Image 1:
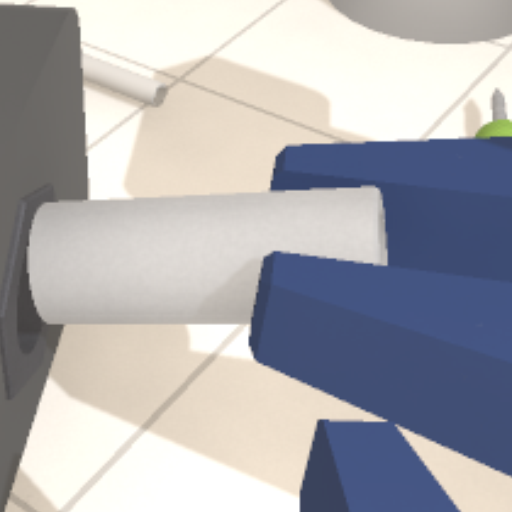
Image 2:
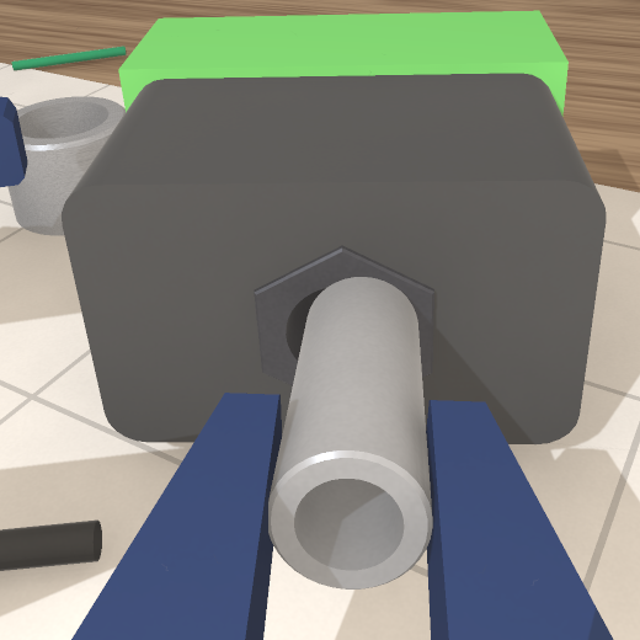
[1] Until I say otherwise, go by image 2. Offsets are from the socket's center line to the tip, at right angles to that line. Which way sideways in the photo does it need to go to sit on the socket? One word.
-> left
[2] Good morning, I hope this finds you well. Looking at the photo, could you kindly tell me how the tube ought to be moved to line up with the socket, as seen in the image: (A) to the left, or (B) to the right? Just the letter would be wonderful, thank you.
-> A
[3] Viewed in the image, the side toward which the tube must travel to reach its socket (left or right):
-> Left
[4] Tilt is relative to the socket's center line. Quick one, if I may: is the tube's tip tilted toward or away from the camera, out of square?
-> Away
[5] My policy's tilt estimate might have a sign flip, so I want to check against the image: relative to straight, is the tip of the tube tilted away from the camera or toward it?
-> The tip is tilted away from the camera.
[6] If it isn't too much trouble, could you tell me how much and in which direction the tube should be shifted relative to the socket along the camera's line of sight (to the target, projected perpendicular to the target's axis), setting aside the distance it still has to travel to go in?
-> 3.1 mm away from the camera
